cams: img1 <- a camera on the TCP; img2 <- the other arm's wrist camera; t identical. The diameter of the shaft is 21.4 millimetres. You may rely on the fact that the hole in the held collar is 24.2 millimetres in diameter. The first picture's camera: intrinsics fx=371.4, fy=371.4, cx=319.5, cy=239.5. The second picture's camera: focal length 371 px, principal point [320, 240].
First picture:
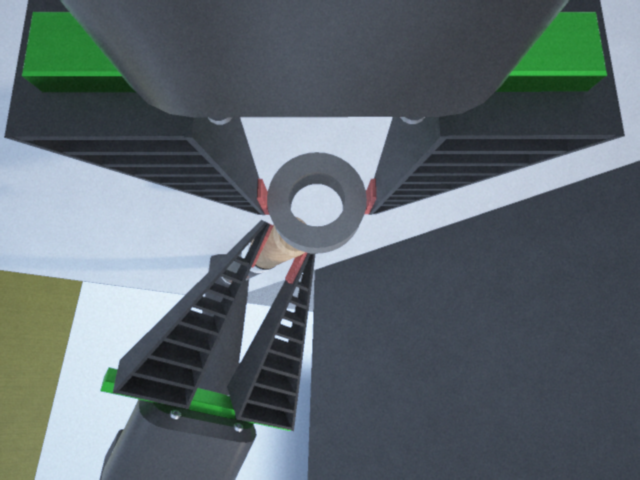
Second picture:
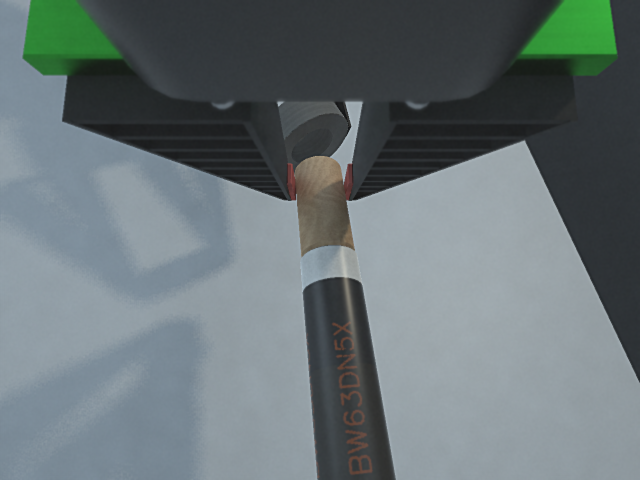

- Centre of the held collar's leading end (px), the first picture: [316, 208]
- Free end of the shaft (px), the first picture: [294, 234]
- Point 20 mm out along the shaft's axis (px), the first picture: [311, 225]
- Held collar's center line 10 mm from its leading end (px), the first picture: [316, 202]
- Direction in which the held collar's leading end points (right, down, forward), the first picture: [-0.01, 0.20, 0.98]
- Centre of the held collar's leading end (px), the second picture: [312, 146]
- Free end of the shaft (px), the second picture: [317, 169]
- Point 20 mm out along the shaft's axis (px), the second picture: [313, 139]
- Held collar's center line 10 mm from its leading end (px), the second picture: [303, 132]
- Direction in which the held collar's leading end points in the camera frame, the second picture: [0.49, 0.81, -0.31]
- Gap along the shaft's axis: 22.9 mm
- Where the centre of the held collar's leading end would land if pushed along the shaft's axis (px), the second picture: [316, 180]
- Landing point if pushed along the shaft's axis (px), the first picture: [297, 221]
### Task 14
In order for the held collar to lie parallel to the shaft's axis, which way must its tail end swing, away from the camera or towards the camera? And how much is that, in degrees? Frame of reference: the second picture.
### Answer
12.6° away
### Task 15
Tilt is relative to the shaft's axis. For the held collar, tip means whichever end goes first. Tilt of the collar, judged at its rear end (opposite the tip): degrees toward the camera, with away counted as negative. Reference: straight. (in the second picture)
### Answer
12.6°
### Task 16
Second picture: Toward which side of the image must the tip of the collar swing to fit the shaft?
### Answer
Left
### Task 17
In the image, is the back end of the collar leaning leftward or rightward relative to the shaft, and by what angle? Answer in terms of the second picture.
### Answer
Leftward, 23.3°
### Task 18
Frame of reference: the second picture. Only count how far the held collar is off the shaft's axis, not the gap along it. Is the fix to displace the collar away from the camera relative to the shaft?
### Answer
No
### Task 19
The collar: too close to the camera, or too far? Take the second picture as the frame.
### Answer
Too far
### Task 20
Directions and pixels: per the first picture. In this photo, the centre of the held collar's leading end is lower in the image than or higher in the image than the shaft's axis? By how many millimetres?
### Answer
7.4 mm higher
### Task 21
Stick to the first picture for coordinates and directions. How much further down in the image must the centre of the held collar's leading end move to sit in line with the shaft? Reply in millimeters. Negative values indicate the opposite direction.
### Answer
7.4
